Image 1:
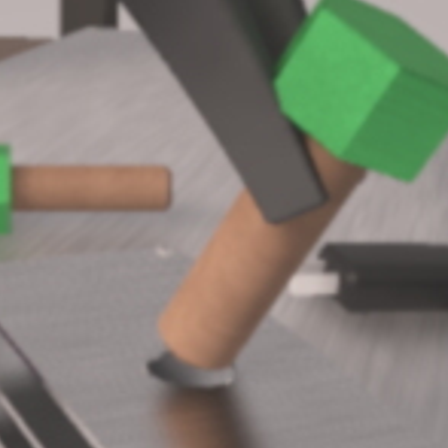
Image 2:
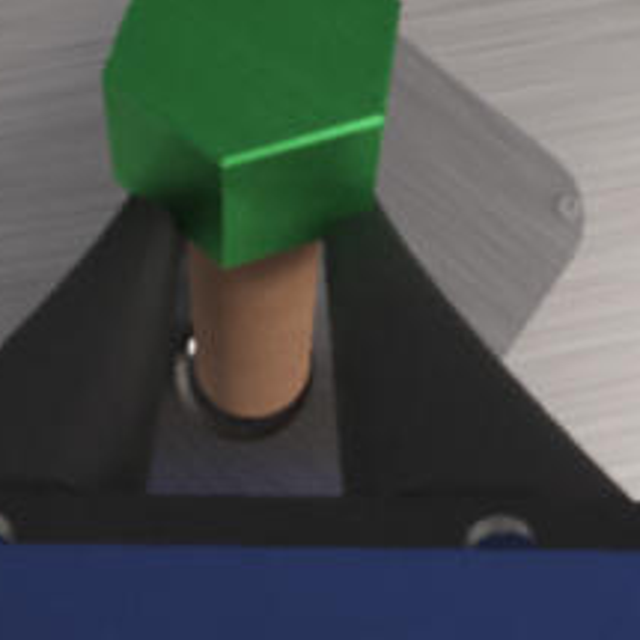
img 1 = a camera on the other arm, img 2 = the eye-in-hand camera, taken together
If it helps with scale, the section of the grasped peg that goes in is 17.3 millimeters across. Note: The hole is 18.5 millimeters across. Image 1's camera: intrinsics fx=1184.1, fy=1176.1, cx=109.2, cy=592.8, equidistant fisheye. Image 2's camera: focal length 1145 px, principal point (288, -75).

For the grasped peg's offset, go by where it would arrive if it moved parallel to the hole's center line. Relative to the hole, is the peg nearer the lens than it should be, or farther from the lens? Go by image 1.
Nearer

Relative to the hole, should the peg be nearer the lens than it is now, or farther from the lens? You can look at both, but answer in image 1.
Farther

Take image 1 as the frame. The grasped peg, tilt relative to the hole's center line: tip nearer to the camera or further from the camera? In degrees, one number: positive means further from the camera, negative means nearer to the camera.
+11

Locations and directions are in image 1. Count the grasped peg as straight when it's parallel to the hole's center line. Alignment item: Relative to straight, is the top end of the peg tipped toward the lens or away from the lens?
The top end is tipped 11° toward the lens.

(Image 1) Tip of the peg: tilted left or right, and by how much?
Left by 25°

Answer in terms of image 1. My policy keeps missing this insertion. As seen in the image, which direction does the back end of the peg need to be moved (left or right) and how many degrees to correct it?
Left, 25 degrees

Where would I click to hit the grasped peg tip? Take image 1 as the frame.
(191, 347)

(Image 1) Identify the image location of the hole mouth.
(191, 363)

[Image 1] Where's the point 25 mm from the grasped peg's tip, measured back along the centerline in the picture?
(253, 255)

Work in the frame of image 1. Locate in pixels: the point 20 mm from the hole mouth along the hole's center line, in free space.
(197, 273)

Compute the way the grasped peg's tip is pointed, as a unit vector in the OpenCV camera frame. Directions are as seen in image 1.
[-0.43, 0.59, 0.68]

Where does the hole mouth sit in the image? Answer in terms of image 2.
(245, 367)

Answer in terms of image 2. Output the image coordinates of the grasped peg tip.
(252, 366)

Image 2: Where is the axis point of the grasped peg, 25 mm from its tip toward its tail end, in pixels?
(253, 282)

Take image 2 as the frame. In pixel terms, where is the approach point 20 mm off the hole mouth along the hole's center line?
(246, 371)

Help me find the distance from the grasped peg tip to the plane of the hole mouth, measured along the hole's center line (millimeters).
4.2 mm

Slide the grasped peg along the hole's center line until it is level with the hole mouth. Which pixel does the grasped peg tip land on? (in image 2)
(251, 365)

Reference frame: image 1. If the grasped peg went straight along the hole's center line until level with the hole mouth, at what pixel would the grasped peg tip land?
(190, 365)
